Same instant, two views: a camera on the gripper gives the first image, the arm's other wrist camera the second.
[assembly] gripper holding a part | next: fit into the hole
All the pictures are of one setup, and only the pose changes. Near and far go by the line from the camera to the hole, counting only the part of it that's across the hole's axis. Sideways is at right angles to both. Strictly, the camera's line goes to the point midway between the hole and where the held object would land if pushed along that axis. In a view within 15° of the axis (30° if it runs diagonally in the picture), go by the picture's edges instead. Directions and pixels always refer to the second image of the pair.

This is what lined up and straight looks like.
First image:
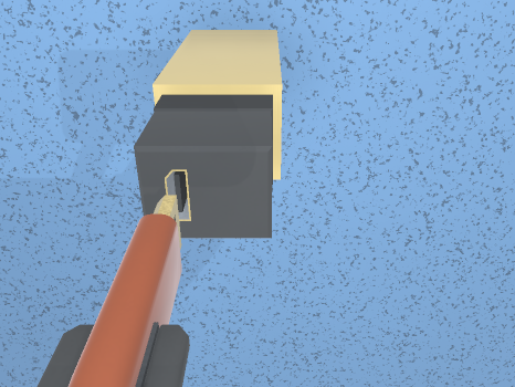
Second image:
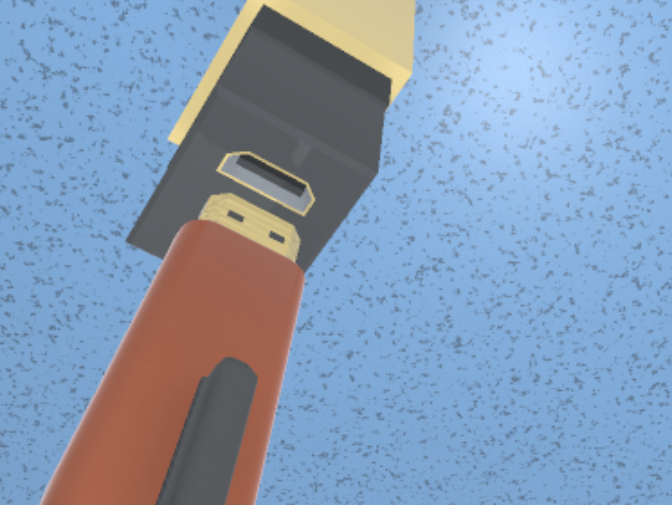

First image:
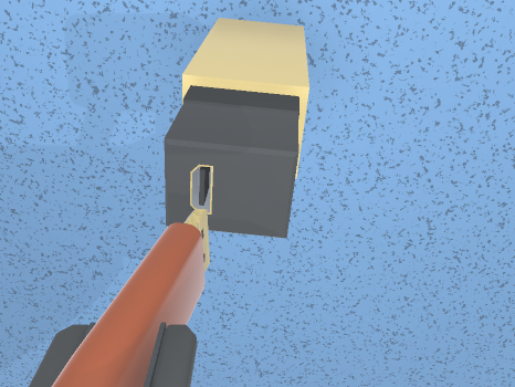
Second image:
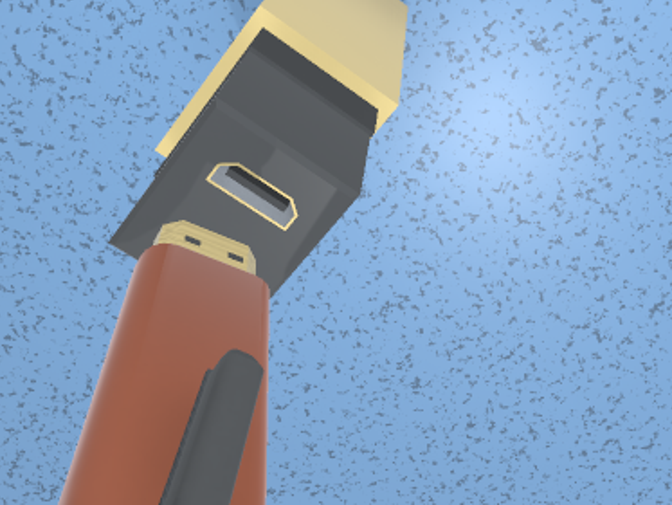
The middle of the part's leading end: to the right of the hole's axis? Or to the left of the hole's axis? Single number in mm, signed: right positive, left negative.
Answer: -3.0

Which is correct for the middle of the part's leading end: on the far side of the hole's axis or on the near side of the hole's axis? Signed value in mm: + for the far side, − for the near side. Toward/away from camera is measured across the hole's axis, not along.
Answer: +1.7

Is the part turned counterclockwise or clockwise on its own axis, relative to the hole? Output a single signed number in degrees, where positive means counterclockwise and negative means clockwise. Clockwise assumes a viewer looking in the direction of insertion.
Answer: +6

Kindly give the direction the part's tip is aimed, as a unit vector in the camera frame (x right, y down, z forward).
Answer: [-0.19, -0.33, 0.92]

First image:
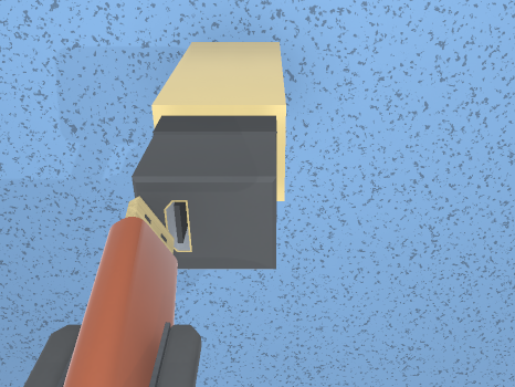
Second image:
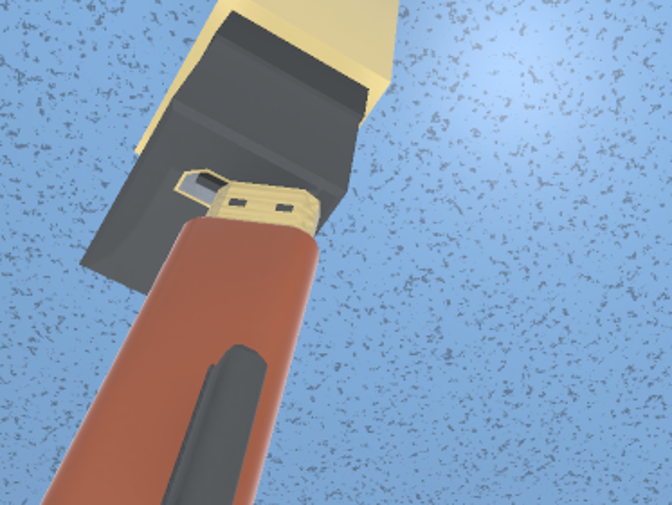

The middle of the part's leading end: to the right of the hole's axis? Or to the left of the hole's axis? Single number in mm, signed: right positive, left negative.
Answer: +4.8

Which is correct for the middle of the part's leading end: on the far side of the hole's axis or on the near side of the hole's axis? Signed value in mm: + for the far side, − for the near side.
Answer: -4.9

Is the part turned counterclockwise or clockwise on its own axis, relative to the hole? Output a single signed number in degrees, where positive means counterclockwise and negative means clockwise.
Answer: +28

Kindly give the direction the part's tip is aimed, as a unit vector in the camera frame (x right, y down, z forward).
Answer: [0.07, -0.52, 0.85]
